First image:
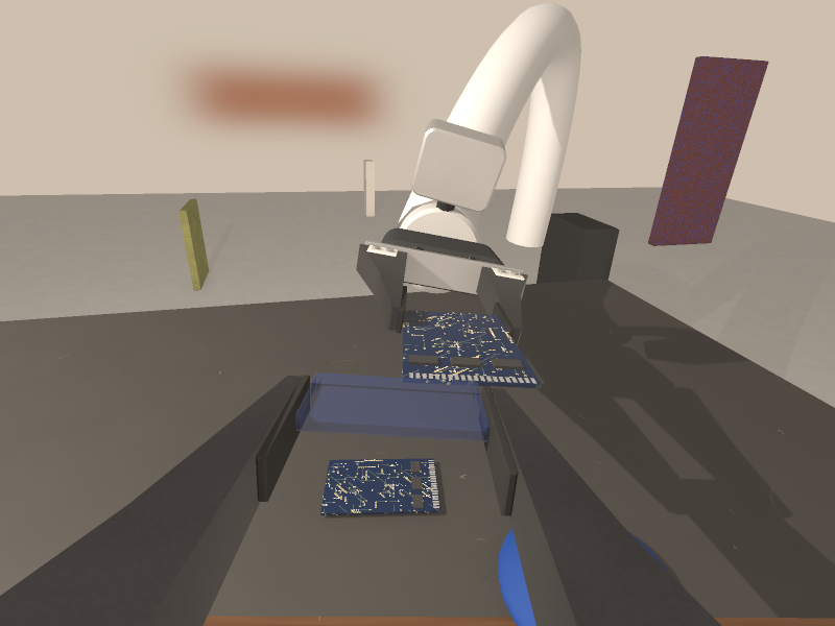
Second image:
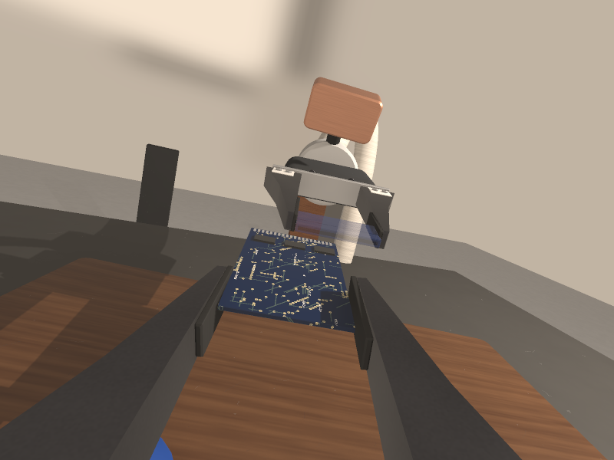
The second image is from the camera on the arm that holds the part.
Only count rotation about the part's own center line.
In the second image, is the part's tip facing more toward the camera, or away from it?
Away

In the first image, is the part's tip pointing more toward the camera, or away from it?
Toward

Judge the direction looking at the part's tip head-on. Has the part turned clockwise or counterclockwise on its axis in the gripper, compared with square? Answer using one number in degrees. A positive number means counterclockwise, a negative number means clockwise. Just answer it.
7.1
